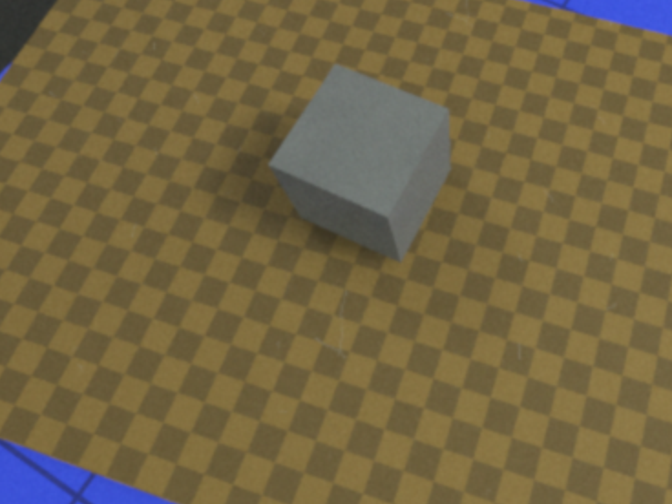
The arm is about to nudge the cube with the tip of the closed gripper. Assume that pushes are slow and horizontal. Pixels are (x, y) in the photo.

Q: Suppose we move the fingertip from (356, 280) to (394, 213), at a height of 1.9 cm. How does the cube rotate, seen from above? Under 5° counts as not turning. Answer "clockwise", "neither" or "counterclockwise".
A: counterclockwise
